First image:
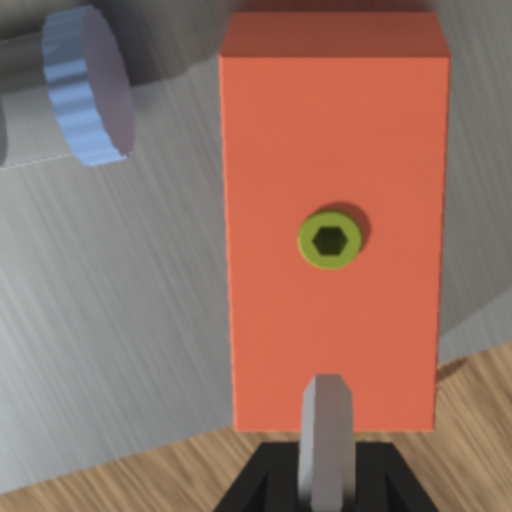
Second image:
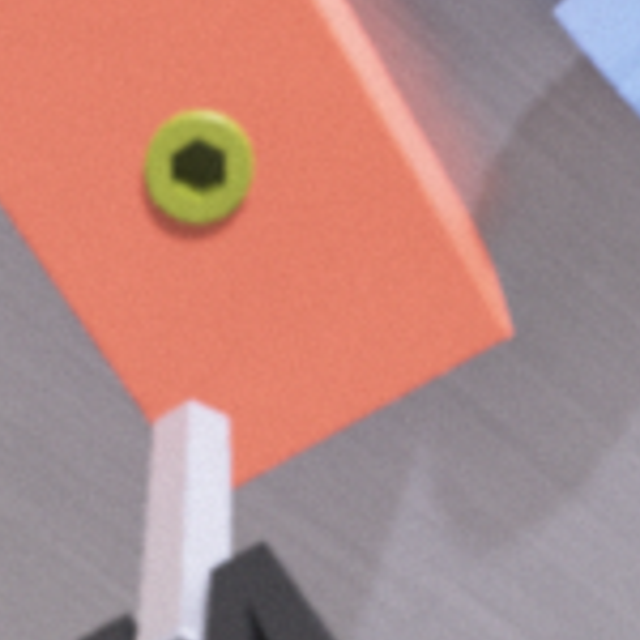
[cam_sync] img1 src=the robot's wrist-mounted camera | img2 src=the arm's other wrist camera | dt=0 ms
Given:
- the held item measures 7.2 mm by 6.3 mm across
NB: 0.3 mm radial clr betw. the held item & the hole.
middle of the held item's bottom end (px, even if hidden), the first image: [327, 391]
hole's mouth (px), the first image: [330, 241]
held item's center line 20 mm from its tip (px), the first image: [327, 462]
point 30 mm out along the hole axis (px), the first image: [330, 309]
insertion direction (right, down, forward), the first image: [0.00, -0.41, 0.91]
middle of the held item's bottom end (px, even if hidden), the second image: [192, 436]
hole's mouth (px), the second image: [198, 169]
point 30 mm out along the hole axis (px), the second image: [179, 241]
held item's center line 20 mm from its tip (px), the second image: [187, 555]
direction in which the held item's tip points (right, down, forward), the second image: [0.09, -0.56, 0.82]
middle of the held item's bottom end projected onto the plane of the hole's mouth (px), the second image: [231, 217]
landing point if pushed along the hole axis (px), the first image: [328, 209]
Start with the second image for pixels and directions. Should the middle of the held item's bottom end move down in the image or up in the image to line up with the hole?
up
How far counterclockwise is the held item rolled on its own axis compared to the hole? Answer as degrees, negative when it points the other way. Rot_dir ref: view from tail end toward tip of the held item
0
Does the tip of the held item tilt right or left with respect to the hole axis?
left
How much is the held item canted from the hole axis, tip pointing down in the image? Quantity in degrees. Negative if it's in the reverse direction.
-4
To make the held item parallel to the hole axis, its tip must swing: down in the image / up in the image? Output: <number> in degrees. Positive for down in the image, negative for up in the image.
+4
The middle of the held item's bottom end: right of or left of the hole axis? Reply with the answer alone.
right
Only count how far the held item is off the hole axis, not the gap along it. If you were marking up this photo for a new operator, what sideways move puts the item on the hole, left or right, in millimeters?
Left, 4.3 mm
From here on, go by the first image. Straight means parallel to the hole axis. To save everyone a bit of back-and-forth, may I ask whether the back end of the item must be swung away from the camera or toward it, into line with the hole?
Away
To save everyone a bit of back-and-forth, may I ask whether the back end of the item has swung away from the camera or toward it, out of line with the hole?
Toward
